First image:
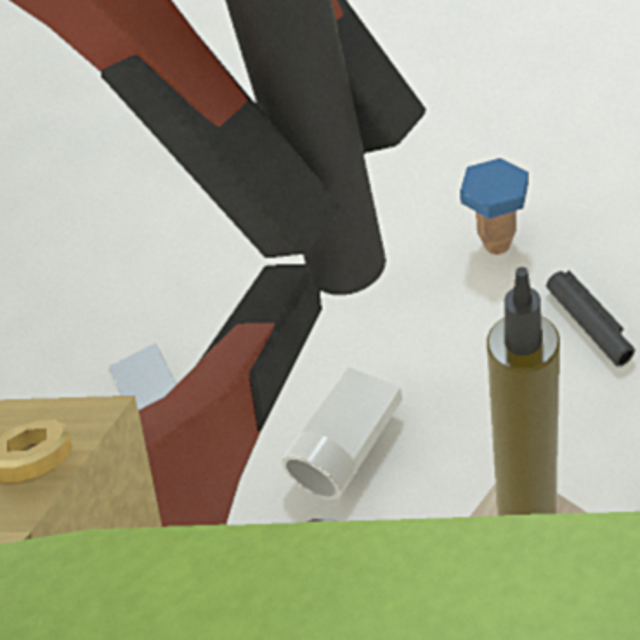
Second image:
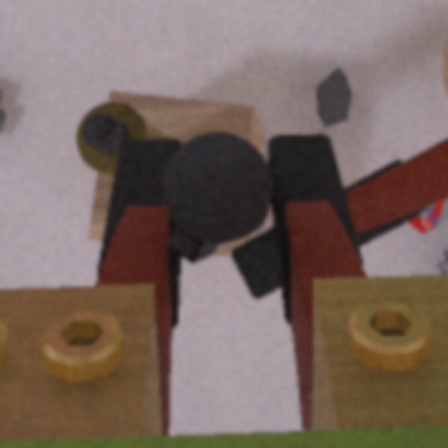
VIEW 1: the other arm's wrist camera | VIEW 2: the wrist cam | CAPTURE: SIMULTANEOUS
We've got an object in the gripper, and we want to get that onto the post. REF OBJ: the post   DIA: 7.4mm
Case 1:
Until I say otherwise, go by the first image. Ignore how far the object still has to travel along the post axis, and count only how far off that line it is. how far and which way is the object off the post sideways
27.1 mm left
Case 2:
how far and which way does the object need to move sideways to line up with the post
27.1 mm right
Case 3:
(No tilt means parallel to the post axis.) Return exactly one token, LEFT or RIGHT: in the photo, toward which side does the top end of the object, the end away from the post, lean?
LEFT
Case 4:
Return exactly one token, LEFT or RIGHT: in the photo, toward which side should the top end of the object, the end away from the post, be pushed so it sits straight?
RIGHT
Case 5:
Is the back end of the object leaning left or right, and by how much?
Left, 2°
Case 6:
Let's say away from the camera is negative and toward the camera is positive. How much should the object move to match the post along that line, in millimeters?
-12.5 mm
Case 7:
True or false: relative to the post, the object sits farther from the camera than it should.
False
